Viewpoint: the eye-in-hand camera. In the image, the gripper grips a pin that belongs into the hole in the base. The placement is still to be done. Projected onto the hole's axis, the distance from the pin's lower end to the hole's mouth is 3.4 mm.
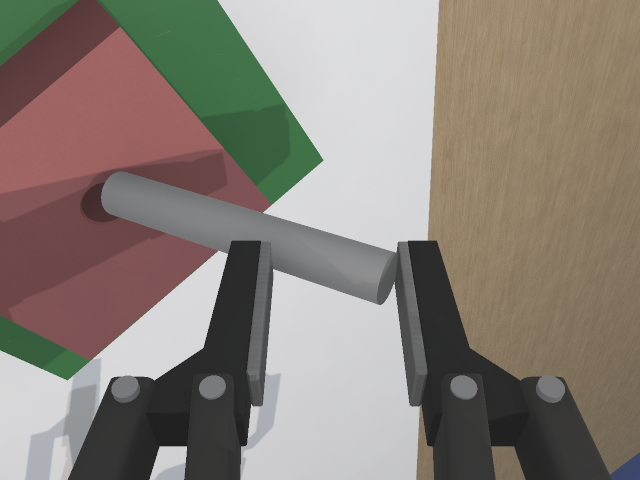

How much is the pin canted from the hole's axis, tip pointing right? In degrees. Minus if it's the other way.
-32
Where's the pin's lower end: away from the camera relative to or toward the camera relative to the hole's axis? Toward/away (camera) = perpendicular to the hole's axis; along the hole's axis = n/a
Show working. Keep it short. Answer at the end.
Tip at (118, 193), hole at (106, 203)
Gap along the axis ≈ 3.4 mm
Pushed straight in, it lands at (114, 187)
Its miss has a component of 11.9 px toward the camera
Scale that way ≈ 3.05 px/mm
Offset = 11.9 / 3.05 = 3.9 mm
=> toward
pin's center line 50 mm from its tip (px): (274, 242)
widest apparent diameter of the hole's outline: 49 px
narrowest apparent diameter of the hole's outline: 39 px
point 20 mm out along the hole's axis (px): (127, 244)
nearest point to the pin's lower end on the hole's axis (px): (110, 210)
